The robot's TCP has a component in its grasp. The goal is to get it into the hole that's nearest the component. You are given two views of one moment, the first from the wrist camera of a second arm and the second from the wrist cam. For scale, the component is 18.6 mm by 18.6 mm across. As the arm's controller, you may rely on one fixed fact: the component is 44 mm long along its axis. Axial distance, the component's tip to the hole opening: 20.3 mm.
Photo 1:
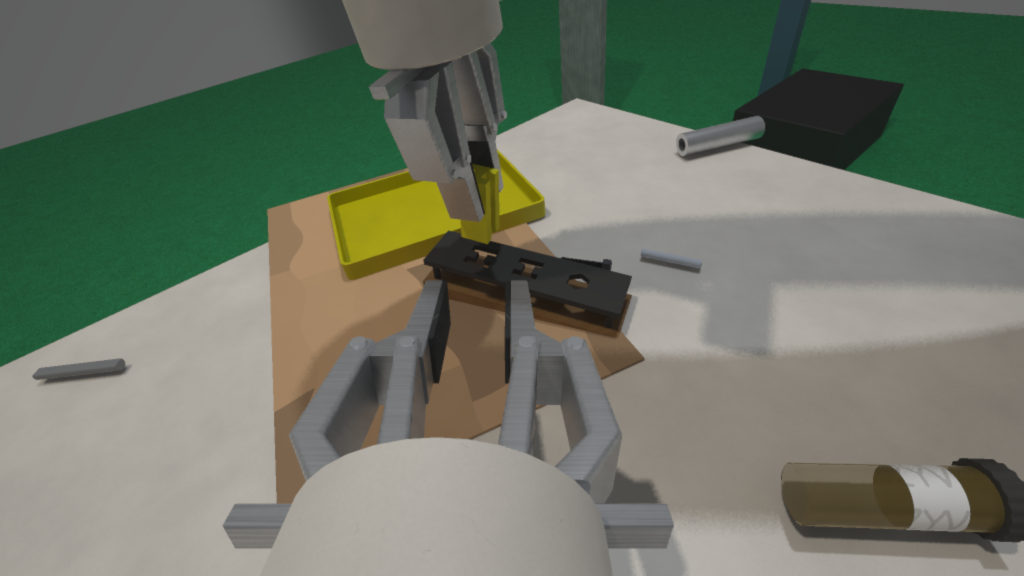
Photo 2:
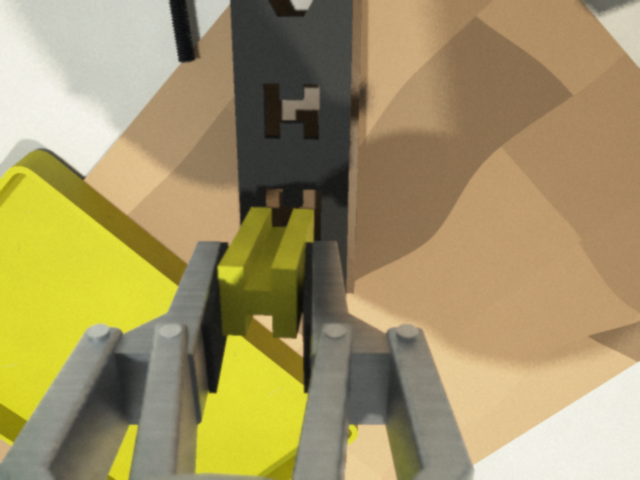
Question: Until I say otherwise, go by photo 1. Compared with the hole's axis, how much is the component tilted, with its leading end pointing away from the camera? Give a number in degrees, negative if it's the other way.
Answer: 0
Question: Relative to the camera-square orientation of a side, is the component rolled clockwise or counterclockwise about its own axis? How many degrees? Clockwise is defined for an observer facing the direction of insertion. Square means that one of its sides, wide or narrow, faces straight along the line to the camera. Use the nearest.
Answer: clockwise, 27°
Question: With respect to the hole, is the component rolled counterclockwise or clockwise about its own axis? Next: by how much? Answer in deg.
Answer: 0°
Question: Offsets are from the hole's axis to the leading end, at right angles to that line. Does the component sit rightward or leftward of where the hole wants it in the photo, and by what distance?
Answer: Rightward, 1.3 mm
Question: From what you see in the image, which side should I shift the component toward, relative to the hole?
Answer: The left
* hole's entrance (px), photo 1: (481, 256)
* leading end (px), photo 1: (480, 232)
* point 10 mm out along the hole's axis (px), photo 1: (480, 244)
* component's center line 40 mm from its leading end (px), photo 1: (478, 179)
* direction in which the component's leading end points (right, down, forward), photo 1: [-0.01, 0.72, 0.69]
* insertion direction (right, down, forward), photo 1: [0.02, 0.73, 0.69]
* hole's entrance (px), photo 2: (292, 216)
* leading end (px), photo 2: (282, 237)
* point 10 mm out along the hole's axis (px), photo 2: (289, 228)
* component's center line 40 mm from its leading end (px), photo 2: (260, 296)
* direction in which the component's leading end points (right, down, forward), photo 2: [0.09, -0.36, 0.93]
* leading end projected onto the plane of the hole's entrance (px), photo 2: (290, 213)
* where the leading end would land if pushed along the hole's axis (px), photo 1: (483, 255)
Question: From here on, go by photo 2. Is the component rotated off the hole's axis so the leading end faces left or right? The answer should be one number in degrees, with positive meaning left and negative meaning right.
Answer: -1
